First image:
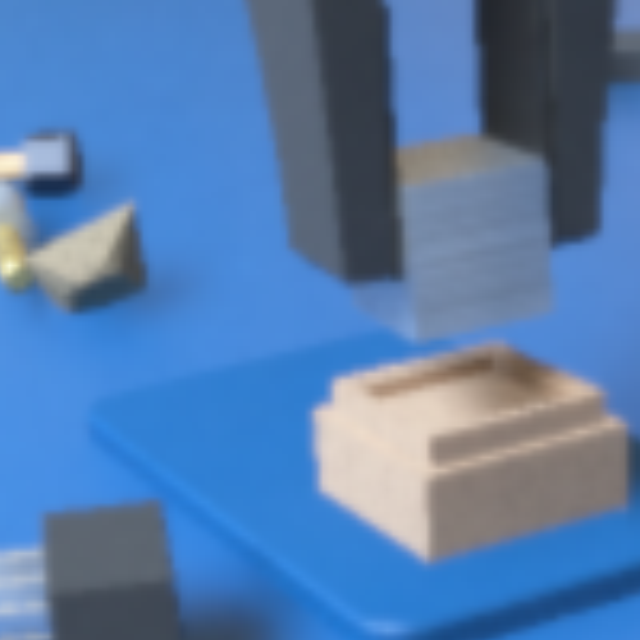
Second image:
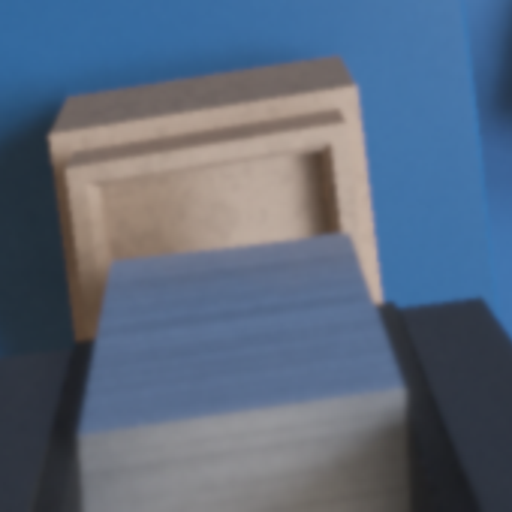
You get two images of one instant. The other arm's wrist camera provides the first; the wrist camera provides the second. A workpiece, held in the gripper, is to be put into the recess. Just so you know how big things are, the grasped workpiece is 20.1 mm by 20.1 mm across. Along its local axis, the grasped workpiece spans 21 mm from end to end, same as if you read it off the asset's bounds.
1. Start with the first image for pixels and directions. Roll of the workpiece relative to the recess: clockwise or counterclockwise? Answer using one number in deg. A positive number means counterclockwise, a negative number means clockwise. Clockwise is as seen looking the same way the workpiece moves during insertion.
-4
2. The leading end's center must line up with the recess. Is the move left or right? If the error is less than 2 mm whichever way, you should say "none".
none
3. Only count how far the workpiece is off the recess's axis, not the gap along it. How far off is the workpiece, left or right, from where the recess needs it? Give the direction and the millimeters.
1.4 mm left
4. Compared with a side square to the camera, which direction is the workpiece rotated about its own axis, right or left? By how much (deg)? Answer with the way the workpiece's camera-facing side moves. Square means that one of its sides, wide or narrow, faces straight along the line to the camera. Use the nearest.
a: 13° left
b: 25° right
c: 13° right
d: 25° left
b
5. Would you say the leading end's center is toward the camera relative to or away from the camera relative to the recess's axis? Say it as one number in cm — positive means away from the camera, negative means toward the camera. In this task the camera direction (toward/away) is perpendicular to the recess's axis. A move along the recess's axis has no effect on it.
0.09
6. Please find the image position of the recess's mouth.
(466, 386)
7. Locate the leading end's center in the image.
(451, 309)
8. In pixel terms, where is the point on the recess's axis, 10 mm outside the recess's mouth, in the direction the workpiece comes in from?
(462, 316)
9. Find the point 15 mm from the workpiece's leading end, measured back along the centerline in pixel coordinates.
(443, 201)
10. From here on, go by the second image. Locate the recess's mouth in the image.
(225, 282)
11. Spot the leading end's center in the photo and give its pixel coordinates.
(239, 362)
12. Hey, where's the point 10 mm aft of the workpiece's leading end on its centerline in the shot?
(245, 446)
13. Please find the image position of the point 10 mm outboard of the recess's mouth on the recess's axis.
(227, 342)
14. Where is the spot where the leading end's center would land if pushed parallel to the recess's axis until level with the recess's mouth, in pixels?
(235, 295)
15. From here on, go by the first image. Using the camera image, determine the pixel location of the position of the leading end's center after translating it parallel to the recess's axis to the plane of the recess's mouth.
(455, 384)
